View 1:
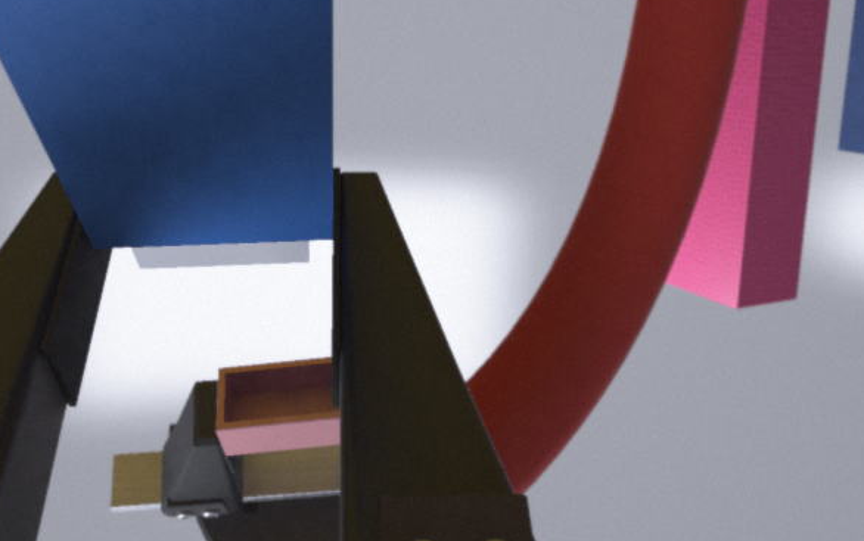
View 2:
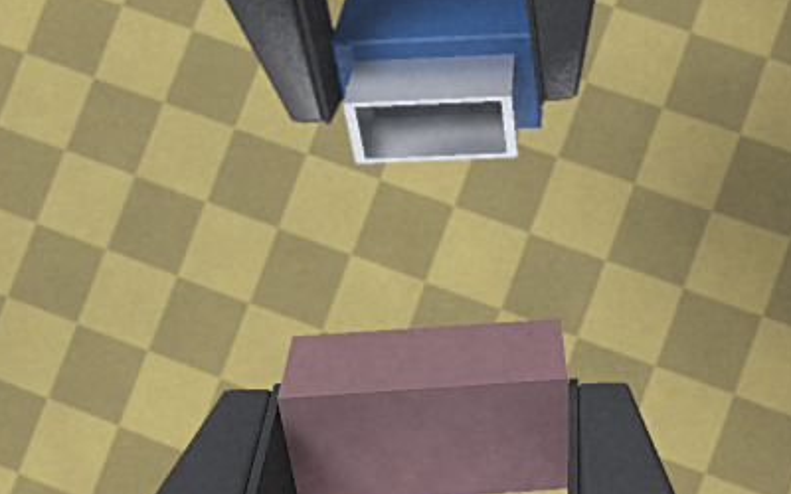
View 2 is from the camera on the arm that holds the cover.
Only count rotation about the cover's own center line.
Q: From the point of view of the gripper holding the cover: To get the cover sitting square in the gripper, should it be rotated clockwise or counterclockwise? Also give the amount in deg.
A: 0°

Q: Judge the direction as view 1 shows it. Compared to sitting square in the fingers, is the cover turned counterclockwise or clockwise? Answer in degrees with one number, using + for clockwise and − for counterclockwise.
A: 0
